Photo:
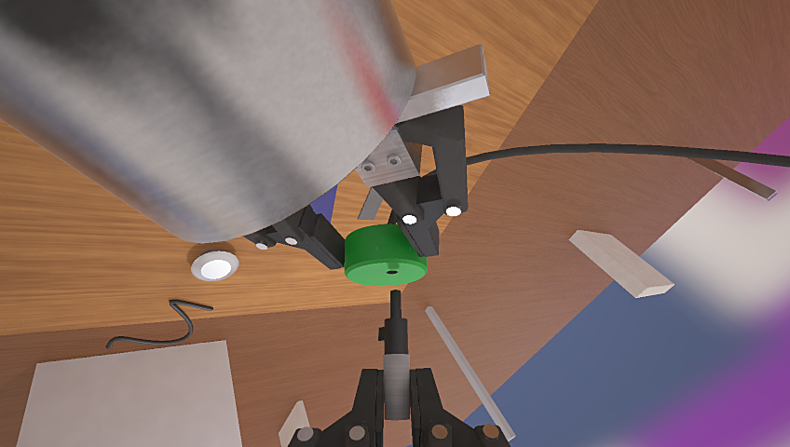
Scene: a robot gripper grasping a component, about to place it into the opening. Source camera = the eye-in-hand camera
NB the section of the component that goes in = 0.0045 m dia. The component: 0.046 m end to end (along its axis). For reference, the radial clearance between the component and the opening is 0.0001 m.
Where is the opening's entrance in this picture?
[392, 272]

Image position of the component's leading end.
[395, 291]

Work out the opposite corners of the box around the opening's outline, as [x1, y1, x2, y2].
[386, 270, 397, 274]

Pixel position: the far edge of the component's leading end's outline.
[395, 292]

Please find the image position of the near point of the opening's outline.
[391, 270]

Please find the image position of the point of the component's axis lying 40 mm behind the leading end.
[397, 399]

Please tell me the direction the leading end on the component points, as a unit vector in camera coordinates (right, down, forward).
[-0.01, -0.90, 0.44]

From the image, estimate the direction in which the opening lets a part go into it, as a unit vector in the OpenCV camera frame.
[-0.05, -0.90, 0.44]

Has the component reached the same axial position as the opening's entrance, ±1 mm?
No

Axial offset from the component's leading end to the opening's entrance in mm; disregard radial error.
7.7 mm

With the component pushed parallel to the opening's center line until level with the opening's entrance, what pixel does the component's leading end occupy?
[394, 273]

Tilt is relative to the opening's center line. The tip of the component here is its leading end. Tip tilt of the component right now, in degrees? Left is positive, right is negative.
-2°

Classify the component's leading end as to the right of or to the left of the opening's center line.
Right
